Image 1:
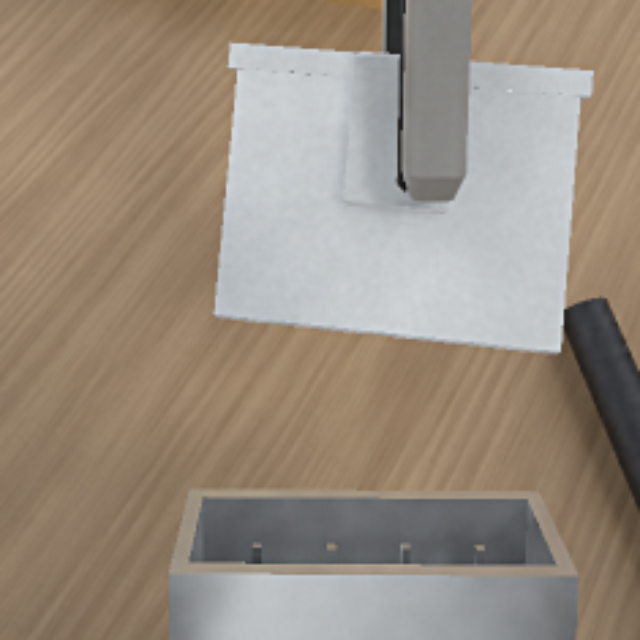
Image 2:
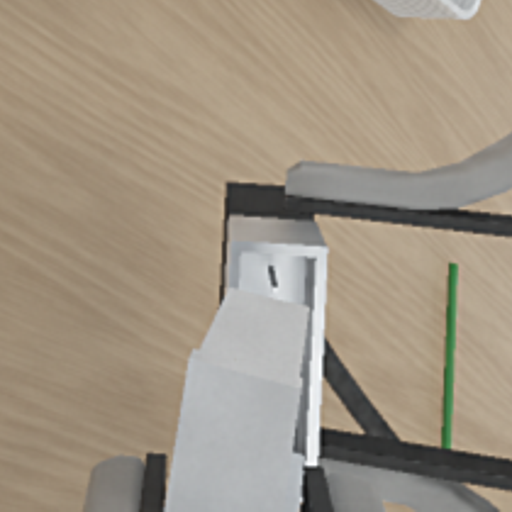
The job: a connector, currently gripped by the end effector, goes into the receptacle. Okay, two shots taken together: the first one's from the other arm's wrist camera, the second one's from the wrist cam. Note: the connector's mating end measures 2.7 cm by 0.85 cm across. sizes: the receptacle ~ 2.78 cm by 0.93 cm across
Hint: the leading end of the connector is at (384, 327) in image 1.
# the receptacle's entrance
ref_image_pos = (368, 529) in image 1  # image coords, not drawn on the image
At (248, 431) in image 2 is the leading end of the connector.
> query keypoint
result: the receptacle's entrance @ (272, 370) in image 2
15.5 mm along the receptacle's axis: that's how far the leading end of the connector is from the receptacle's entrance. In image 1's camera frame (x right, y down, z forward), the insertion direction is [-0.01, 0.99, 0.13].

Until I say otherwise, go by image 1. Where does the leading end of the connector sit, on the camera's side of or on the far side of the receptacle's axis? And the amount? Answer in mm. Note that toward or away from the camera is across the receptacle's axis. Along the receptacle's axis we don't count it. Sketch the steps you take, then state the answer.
Image 1: leading end at (384, 327), receptacle at (368, 529)
Image 2: leading end at (248, 431), receptacle at (272, 370)
Let g be the gap along the axis, d the offset away from image 1's camera, and s the offset to the right in image 1
s ≈ 1.0 mm
In image 1 it looks 15.3 mm out along the axis: 0.85 g + 0.52 d = 15.3
In image 2 it looks -3.4 mm across the axis (right is positive): -0.96 d + 0.3 s = -3.4
Solving: g = 15.6 mm, d = 3.9 mm
So: far side, 3.9 mm
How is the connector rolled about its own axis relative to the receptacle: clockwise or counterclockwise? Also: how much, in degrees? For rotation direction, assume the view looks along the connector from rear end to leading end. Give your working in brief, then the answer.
Across its leading end, its midline runs from (223, 310) to (551, 345)
Matched to the receptacle, that would run from (221, 312) to (547, 342)
So it's rolled about 6° clockwise
So: clockwise, 6 degrees
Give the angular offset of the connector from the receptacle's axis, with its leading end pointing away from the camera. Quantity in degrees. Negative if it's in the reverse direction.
-11
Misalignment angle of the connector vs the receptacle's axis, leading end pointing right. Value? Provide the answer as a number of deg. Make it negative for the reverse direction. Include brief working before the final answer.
Leading end at (384, 327)
10 mm back along its center line: (395, 206)
If it were straight, that would be at (386, 209)
The difference has a component of 8.3 px right
At about 12.24 px/mm, that's 8.3 / 12.24 = 0.7 mm
Its rear end leans asin(0.7 / 10) = 4° that way, so its leading end points left
So: -4
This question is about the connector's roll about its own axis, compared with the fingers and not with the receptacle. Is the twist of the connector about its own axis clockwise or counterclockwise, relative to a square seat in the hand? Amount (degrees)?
clockwise, 6 degrees
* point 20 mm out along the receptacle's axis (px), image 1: (373, 289)
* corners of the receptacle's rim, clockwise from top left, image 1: (203, 496), (527, 499), (557, 565), (188, 562)
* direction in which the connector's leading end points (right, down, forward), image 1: [-0.09, 0.99, -0.05]
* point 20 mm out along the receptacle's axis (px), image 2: (289, 474)
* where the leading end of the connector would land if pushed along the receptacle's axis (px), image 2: (242, 357)
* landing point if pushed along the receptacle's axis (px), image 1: (381, 503)
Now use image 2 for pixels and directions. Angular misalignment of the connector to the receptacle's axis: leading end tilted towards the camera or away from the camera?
away
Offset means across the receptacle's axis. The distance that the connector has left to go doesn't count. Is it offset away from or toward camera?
Toward
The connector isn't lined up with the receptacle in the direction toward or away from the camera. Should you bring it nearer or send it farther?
Farther
